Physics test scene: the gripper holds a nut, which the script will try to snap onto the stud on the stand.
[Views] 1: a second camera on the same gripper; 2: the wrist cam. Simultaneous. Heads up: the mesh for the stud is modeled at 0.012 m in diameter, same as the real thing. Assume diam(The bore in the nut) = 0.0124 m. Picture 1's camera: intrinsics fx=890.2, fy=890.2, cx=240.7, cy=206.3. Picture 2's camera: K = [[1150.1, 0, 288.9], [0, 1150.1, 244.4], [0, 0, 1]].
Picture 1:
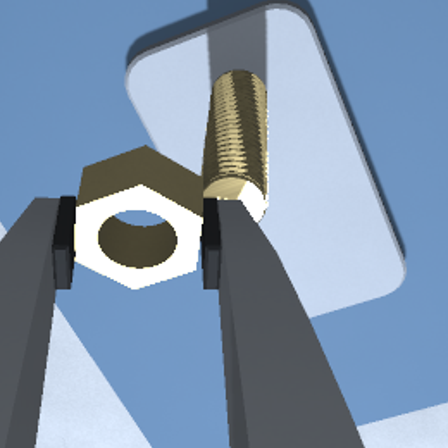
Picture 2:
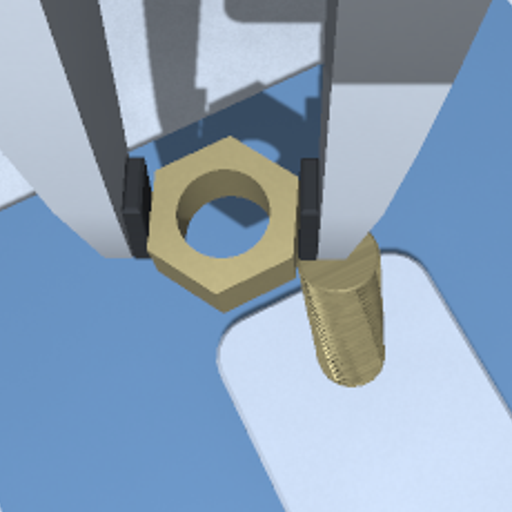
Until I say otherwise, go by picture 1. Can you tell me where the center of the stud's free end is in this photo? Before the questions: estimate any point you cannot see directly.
(232, 205)

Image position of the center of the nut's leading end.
(141, 197)

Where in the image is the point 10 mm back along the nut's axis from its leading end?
(137, 239)

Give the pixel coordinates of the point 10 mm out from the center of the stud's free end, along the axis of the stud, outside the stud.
(230, 239)

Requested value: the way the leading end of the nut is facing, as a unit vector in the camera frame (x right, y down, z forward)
[-0.02, -0.65, 0.76]

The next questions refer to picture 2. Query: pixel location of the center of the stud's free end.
(337, 254)

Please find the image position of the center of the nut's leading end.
(230, 237)

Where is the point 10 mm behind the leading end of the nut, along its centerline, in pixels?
(223, 213)

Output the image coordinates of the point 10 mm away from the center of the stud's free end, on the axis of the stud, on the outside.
(333, 222)

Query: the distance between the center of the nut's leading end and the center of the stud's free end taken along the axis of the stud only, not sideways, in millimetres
3

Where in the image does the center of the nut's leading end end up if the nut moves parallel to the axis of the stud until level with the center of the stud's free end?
(232, 245)

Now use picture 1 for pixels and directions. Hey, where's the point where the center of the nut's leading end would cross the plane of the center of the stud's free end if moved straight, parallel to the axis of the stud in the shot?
(143, 189)

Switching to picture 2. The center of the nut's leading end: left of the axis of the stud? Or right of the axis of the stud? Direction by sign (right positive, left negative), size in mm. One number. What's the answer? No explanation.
-14

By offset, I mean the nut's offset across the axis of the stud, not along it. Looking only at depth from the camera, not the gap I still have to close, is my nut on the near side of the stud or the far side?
It's on the far side.

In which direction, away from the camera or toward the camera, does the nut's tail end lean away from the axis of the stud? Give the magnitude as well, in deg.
7.5° toward

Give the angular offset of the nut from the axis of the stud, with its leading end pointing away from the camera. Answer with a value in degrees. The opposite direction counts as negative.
7.5

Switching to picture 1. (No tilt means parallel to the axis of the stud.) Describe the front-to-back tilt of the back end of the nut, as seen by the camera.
Leaning away from the camera

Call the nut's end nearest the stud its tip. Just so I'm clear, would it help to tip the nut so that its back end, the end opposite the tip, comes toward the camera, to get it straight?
Yes
